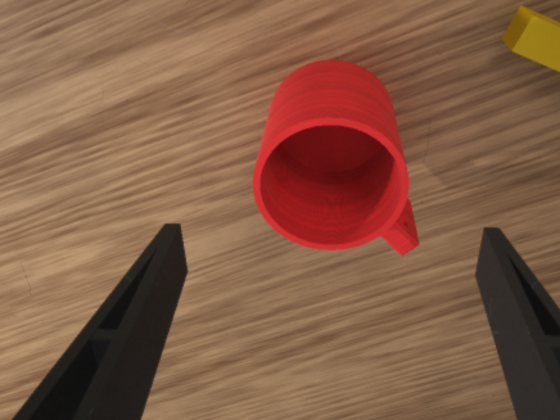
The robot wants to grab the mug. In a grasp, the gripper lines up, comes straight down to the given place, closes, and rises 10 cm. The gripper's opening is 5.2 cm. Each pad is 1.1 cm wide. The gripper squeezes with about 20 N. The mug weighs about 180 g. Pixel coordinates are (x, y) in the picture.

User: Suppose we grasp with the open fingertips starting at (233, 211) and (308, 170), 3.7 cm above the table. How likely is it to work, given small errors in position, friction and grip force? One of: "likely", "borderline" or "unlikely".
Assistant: likely
